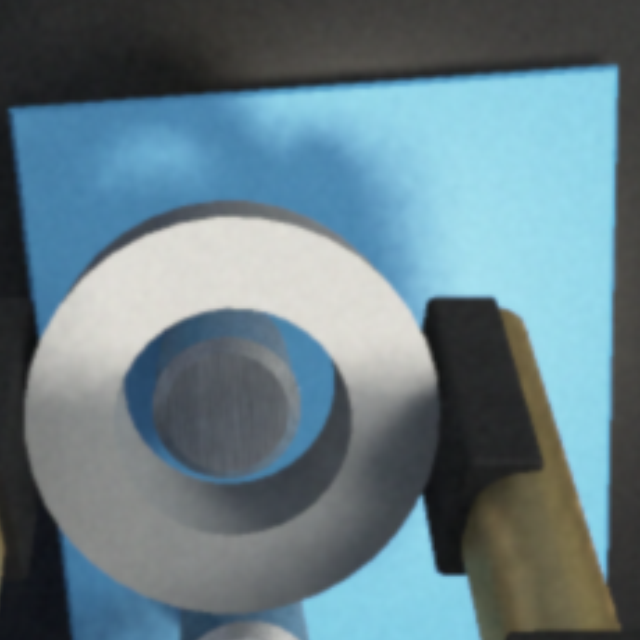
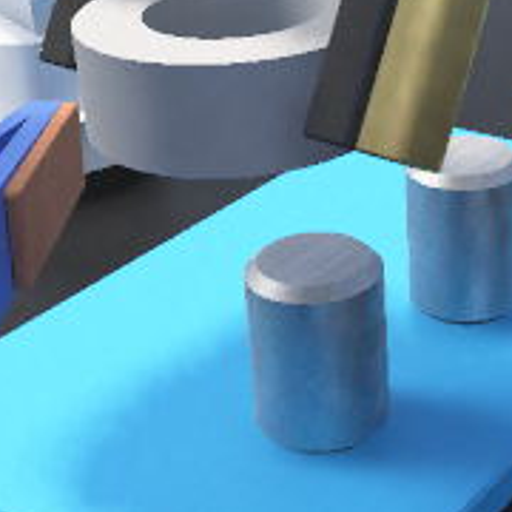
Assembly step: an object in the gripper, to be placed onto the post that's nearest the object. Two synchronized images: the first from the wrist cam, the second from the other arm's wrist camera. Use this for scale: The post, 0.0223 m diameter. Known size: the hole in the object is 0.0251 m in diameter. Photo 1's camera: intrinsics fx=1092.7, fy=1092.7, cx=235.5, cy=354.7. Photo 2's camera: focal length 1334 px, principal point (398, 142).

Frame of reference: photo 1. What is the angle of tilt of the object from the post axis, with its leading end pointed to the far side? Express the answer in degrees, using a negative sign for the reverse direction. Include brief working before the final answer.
If it were straight, the object would be seen about 17° from end-on
It's seen about 16° from end-on
Its rear end leans 17 - 16 = 1° to the near side, so its leading end points to the far side
So: 1

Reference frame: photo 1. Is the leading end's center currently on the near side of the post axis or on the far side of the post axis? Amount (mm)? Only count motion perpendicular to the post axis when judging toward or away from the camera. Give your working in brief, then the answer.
Photo 1: leading end at (229, 384), post at (227, 413)
Photo 2: leading end at (243, 114), post at (313, 257)
Let g be the gap along the axis, d the offset away from photo 1's camera, and s the offset to the right in photo 1
s ≈ 0.6 mm
In photo 1 it looks -3.5 mm out along the axis: 0.31 g + 0.95 d - 0.01 s = -3.5
In photo 2 it looks 20.9 mm out along the axis: 0.88 g + 0.37 d + 0.29 s = 20.9
Solving: g = 29.1 mm, d = -13.2 mm
So: near side, 13.2 mm

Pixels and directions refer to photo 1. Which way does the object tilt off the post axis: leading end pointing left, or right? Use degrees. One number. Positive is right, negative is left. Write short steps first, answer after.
Leading end at (229, 384)
10 mm back along its center line: (231, 408)
If it were straight, that would be at (231, 409)
The difference has a component of 0.2 px right
At about 9.06 px/mm, that's 0.2 / 9.06 = 0.0 mm
Its rear end leans asin(0.0 / 10) = 0° that way
So: 0
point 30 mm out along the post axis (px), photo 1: (232, 490)
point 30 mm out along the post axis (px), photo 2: (301, 79)
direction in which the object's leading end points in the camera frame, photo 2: [0.04, 0.92, 0.40]
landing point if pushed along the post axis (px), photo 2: (258, 292)
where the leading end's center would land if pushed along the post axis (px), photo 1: (224, 327)
